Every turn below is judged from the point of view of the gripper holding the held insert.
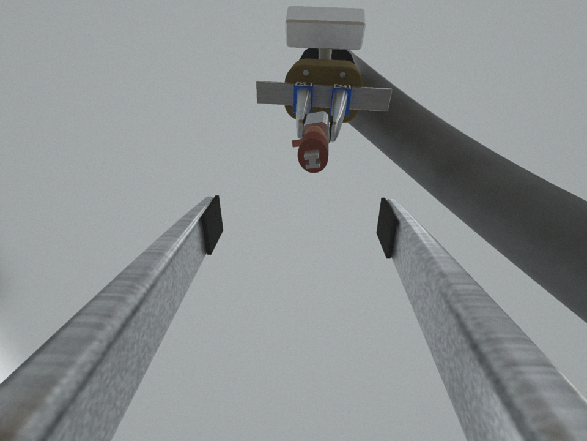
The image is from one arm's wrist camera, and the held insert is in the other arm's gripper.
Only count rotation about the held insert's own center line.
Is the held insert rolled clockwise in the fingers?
yes
